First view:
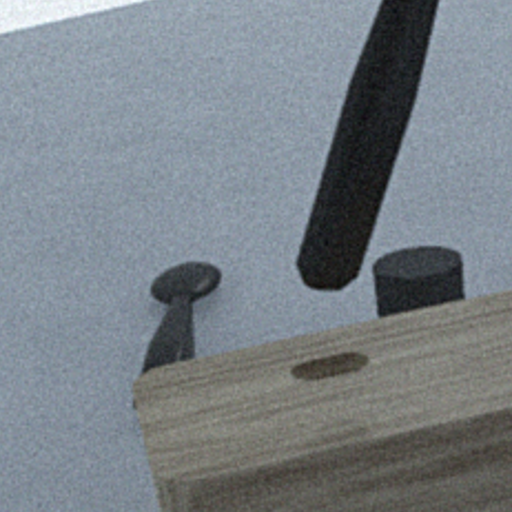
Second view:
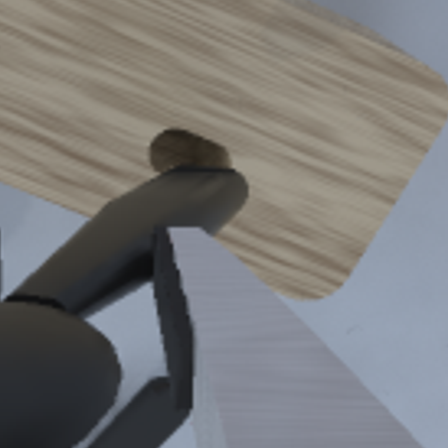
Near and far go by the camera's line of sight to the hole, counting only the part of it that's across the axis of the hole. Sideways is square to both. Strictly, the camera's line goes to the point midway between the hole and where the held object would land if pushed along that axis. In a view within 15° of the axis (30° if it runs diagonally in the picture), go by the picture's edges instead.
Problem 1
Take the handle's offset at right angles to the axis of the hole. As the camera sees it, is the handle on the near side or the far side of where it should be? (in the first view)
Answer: the near side

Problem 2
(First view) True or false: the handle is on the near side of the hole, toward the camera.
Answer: True

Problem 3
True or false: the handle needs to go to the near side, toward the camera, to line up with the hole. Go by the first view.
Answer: False

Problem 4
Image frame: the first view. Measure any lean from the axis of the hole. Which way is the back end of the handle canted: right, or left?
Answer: It's canted right.

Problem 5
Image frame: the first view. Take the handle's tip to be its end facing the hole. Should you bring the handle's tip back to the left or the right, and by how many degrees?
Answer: The right, 24°

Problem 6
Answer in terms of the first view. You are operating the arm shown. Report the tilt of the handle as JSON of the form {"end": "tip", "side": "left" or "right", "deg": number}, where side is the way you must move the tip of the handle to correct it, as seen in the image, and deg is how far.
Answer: {"end": "tip", "side": "right", "deg": 24}

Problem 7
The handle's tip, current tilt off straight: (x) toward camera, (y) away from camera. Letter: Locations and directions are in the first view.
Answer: x

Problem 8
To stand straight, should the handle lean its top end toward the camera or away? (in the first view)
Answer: toward

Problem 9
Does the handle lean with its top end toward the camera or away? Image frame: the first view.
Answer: away
